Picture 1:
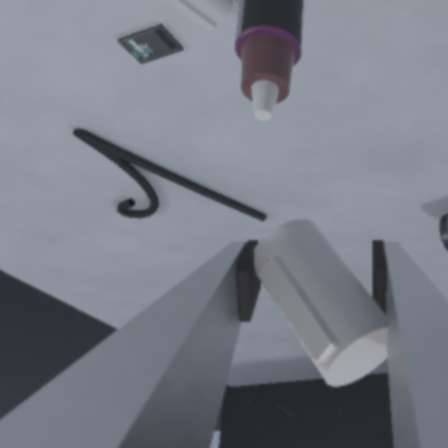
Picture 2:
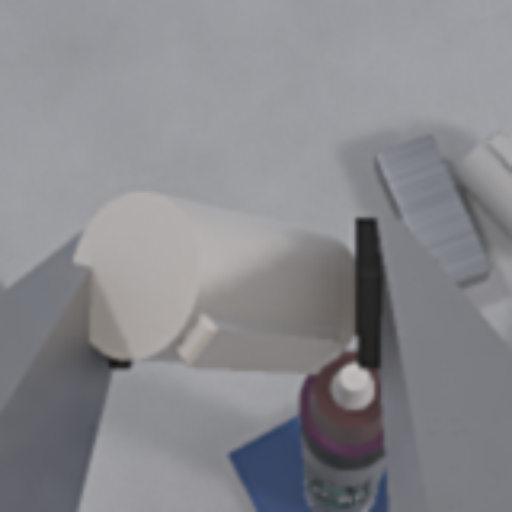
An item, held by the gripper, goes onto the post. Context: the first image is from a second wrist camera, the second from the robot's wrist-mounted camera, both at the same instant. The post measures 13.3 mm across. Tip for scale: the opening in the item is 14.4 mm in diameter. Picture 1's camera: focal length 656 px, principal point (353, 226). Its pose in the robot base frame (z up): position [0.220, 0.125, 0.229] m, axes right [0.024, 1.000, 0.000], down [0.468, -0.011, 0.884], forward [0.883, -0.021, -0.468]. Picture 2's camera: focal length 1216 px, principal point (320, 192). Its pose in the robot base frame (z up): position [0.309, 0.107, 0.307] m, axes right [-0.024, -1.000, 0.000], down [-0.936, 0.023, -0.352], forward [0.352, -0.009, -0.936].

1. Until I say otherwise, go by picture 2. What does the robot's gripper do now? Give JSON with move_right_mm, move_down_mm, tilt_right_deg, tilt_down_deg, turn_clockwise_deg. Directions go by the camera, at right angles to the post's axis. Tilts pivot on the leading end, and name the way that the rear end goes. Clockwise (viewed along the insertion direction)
{"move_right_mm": 6.7, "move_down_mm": 2.3, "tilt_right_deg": 32, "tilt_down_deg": -9, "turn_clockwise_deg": 0}
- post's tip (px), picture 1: (263, 115)
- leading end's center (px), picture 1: (285, 247)
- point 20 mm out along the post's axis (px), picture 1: (257, 187)
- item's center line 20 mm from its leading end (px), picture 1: (332, 314)
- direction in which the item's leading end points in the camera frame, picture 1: [-0.53, -0.66, 0.52]
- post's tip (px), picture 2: (354, 377)
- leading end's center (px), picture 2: (305, 299)
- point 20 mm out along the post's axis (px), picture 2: (358, 345)
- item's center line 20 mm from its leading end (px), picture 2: (203, 285)
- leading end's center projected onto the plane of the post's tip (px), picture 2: (308, 361)
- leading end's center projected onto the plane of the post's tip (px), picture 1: (291, 121)
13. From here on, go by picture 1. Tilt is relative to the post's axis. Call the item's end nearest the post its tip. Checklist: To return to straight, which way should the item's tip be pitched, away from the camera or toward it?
The tip should be pitched 15° toward the camera.
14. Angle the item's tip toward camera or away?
toward
